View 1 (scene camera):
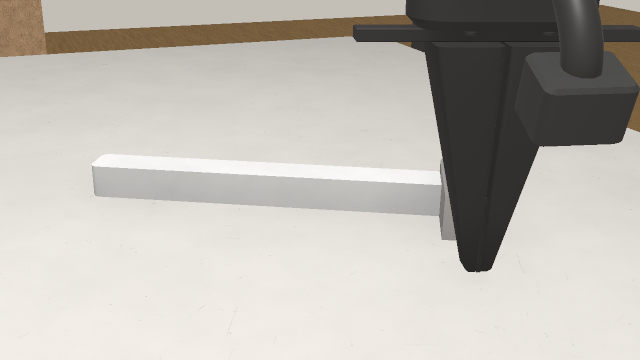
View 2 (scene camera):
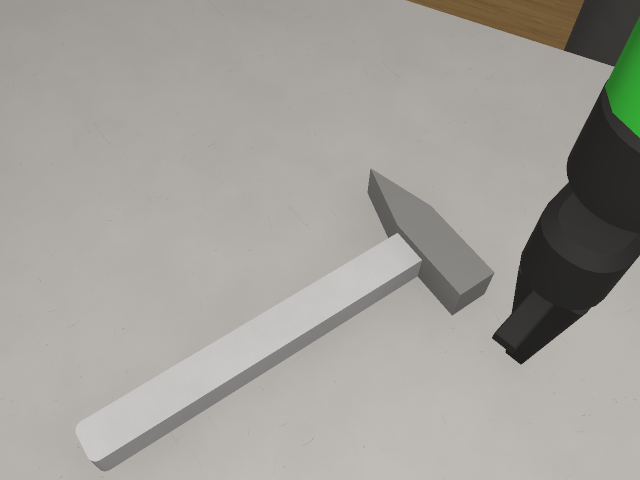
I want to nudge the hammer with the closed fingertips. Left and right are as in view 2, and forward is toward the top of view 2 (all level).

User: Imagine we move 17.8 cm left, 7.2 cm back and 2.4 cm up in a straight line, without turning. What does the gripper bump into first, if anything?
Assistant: Nothing
